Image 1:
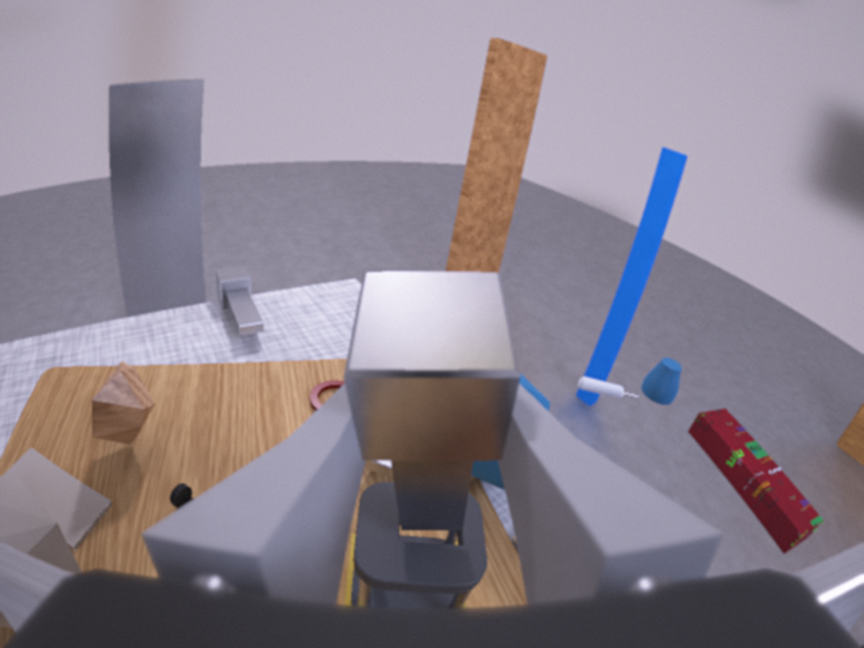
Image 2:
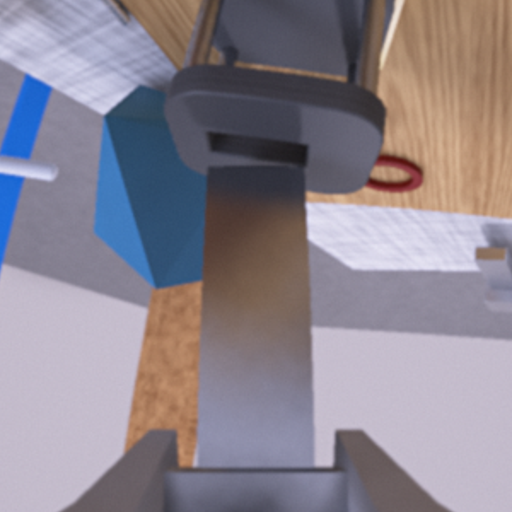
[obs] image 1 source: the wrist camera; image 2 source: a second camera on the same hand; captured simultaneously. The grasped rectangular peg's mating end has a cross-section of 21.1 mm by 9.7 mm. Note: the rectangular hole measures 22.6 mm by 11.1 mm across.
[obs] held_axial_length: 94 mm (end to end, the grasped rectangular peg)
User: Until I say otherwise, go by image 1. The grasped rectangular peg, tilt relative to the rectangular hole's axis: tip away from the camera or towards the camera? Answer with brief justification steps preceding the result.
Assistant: If it were straight, the grasped rectangular peg would be seen about 36° from end-on
It's seen about 23° from end-on
Its rear end leans 36 - 23 = 13° towards the camera, so its tip points away from the camera
So: Away

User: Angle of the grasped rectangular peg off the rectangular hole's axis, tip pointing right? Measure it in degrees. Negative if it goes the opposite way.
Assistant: 6
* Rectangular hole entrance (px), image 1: (431, 530)
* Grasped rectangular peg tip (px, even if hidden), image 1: (431, 519)
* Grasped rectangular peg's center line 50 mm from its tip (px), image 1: (431, 444)
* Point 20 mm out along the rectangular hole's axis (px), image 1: (440, 497)
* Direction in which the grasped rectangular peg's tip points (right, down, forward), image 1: [0.00, 0.74, 0.67]
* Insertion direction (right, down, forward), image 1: [-0.16, 0.86, 0.49]
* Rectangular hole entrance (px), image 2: (257, 149)
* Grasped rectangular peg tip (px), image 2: (256, 176)
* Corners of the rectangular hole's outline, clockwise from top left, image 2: (206, 132), (308, 145), (305, 166), (211, 153)
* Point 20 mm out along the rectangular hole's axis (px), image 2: (242, 230)
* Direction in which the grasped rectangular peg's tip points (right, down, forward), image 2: [0.00, -0.96, 0.29]
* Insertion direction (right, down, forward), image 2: [0.16, -0.98, 0.08]
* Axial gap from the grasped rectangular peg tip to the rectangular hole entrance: 6.7 mm
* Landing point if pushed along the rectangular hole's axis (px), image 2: (260, 150)
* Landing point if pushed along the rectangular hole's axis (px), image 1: (428, 529)

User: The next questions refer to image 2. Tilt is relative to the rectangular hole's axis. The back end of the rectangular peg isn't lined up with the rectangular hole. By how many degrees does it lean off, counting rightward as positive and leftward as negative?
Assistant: +8°
